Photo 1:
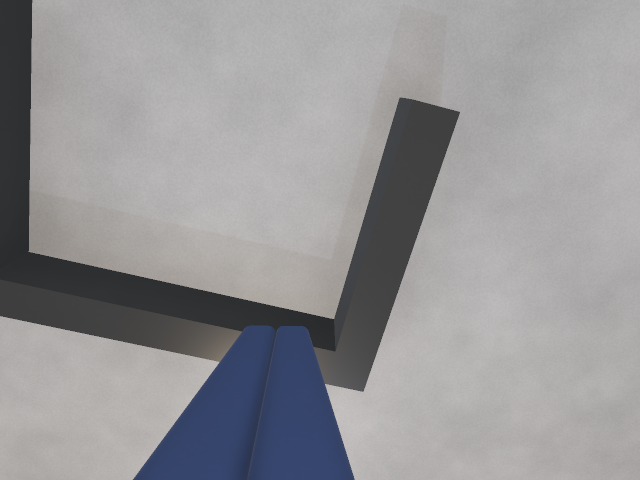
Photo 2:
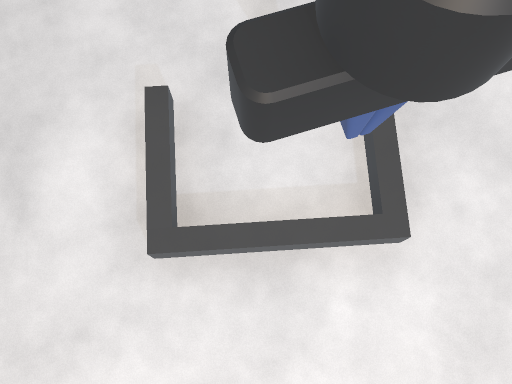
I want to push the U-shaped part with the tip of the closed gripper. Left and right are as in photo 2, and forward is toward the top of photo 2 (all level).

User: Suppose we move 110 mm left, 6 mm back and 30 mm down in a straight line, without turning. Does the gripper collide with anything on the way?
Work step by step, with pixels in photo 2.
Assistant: Path of the gripper's tip: (354, 125) to (161, 152)
Height above the table: 86 mm to 57 mm
Nothing is in the way.
Answer: No.
